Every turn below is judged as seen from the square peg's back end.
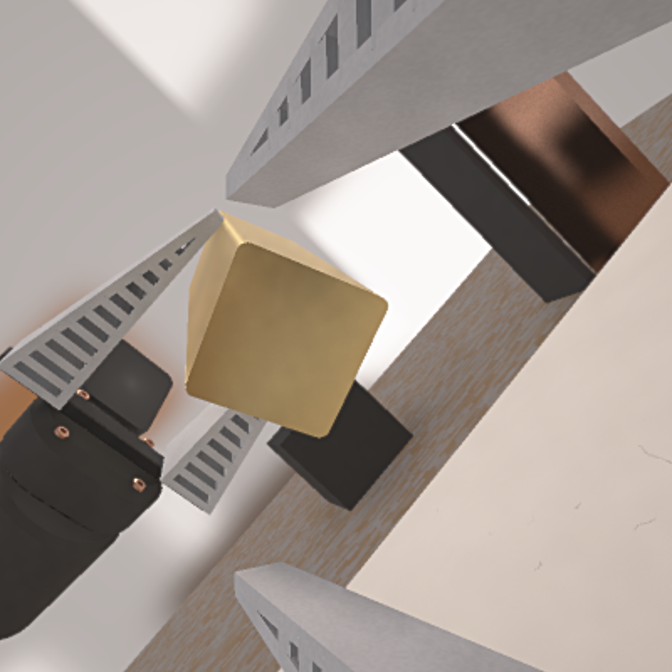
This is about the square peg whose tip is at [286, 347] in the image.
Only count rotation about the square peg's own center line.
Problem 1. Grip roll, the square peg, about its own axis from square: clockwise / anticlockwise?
clockwise

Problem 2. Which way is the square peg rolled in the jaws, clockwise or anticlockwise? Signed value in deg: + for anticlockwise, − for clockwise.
-21

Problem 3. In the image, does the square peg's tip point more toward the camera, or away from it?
toward
